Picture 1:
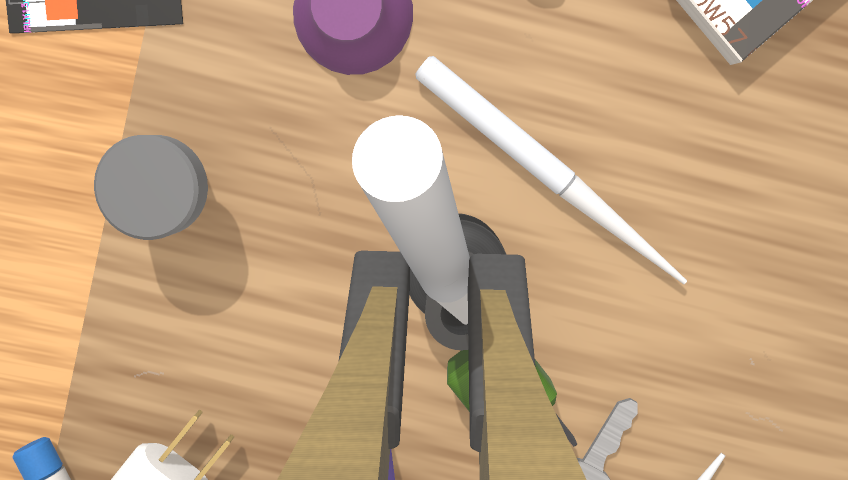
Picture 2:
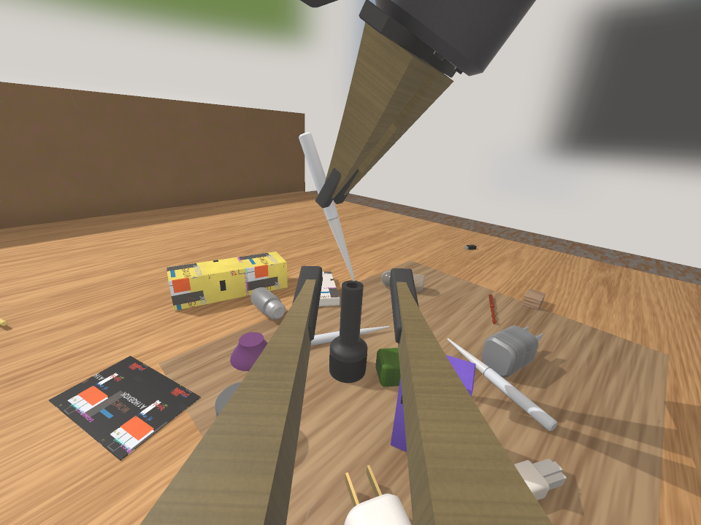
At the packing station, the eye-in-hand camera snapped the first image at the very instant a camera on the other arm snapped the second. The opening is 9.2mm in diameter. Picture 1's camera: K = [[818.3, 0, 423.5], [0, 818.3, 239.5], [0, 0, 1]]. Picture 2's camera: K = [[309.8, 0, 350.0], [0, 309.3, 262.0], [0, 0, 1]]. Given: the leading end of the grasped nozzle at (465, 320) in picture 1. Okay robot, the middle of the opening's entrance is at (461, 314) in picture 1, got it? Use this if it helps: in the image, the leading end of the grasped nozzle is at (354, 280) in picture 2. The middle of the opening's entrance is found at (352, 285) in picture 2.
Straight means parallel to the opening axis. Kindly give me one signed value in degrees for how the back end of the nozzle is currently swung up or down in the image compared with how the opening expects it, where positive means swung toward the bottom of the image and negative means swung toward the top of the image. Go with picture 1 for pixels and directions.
-21°
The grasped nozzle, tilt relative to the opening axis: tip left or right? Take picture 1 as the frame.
right
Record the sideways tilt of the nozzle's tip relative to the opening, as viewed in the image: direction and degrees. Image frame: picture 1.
Right, 5°
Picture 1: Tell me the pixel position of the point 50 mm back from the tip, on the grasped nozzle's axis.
(445, 274)
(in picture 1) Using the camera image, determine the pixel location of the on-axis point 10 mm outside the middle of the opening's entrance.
(462, 325)
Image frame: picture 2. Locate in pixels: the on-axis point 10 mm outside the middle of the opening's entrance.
(353, 272)
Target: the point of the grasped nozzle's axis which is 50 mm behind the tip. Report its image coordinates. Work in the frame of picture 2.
(332, 215)
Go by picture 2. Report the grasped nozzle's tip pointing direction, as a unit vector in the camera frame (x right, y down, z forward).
[0.31, 0.91, 0.27]
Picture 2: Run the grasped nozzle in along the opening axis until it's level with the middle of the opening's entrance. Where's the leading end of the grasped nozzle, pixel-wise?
(353, 284)
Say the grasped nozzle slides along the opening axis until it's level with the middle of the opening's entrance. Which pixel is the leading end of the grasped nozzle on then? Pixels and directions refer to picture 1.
(465, 317)
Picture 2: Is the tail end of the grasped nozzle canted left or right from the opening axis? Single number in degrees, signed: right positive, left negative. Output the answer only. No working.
-21
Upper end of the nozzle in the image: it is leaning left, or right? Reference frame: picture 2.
left
